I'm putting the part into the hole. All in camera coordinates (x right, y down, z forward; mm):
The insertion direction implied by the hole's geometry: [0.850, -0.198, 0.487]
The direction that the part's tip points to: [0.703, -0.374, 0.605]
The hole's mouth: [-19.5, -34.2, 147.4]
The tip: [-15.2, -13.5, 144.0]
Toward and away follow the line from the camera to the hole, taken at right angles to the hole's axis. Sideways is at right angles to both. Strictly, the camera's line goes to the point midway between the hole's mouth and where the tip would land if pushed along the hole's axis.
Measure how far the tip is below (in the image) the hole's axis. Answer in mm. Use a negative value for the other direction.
20

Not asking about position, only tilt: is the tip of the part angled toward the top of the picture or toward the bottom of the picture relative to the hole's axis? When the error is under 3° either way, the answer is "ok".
Up

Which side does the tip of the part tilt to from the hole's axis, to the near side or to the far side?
Far side

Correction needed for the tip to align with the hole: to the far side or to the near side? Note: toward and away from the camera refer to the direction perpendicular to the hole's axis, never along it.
Far side
